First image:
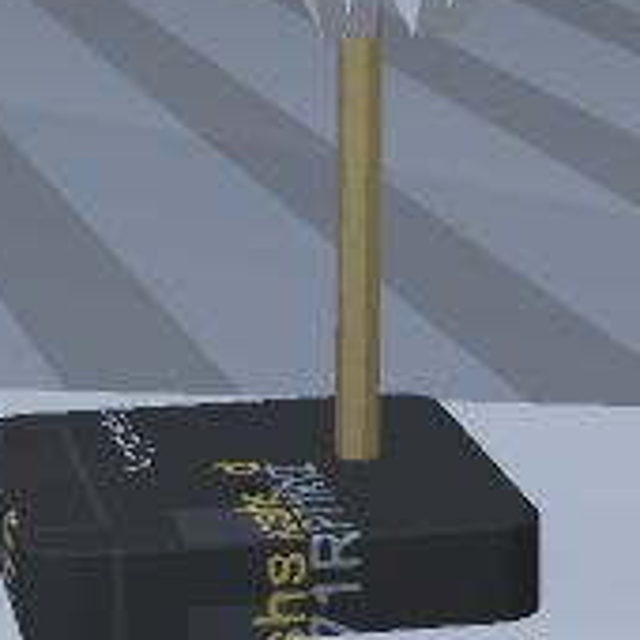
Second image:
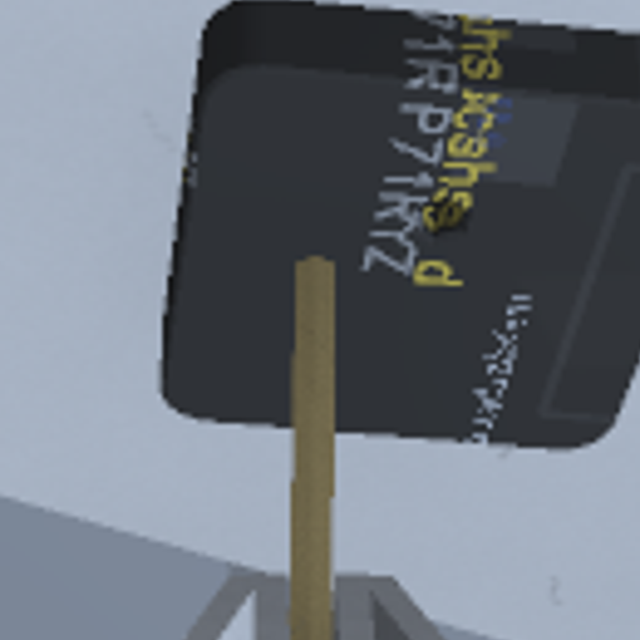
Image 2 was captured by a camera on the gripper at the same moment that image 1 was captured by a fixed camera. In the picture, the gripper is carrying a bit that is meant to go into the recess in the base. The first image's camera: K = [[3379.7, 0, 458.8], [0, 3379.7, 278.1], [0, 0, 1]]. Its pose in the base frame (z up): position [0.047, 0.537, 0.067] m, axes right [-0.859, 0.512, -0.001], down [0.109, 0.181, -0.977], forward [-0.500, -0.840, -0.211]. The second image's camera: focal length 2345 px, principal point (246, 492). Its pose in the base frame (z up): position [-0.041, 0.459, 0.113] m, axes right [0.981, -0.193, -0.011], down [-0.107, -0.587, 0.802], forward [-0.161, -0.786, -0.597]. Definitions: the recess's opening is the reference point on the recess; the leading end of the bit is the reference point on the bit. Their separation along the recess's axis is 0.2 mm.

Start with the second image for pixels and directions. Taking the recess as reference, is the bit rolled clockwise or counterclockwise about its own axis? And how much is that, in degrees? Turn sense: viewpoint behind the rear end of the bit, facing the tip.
Unclear from this view: probably between 20° clockwise and 17° counterclockwise. A closer look or another angle would help.
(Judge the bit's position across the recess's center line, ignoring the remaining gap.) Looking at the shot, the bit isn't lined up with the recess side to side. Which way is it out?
Left
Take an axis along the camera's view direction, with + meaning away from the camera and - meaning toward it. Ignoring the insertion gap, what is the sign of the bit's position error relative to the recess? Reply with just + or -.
+
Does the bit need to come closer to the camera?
Yes.
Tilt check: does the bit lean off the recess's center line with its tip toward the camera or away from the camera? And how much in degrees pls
0°
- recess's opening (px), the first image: (262, 487)
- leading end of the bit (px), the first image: (356, 457)
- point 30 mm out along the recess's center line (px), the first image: (255, 34)
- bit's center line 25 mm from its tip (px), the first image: (359, 91)
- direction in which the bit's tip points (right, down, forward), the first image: [-0.01, 0.98, 0.21]
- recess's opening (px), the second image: (439, 220)
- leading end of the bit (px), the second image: (315, 268)
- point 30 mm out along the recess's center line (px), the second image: (458, 600)
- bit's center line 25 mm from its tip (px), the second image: (311, 575)
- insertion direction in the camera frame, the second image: [0.01, -0.80, 0.60]
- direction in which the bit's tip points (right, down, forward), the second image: [0.03, -0.80, 0.60]
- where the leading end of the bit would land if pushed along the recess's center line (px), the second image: (315, 266)
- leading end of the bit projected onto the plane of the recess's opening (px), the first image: (356, 459)
